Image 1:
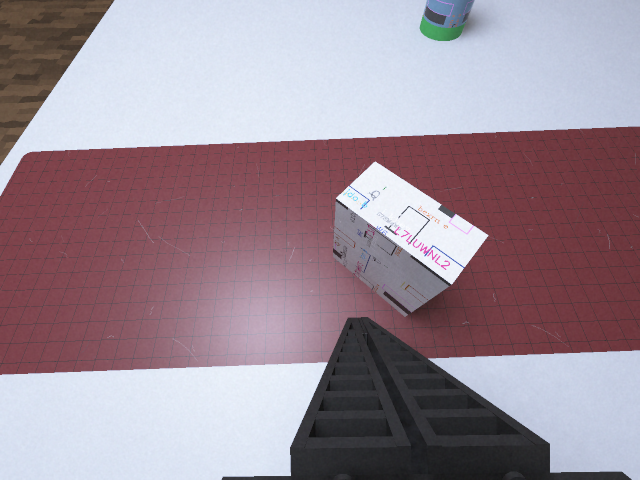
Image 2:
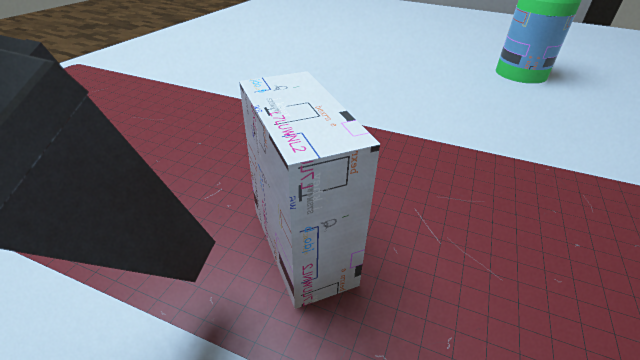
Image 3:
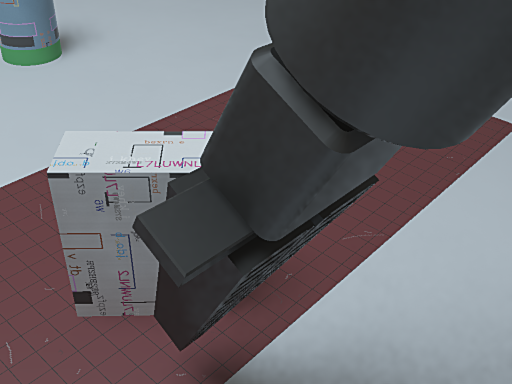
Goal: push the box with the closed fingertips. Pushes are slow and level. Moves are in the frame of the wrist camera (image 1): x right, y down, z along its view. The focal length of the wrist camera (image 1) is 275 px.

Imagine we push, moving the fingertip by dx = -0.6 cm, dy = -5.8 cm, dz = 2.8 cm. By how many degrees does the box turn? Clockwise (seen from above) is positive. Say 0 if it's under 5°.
18

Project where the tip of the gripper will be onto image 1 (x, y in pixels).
(344, 236)

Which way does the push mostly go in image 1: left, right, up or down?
up

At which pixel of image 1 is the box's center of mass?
(391, 248)
